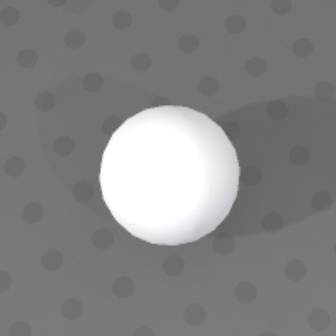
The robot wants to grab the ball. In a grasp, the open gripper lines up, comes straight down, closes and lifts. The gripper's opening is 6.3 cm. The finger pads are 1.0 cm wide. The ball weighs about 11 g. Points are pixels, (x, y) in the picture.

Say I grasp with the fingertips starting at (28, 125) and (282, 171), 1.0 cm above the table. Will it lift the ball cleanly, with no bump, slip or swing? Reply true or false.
true
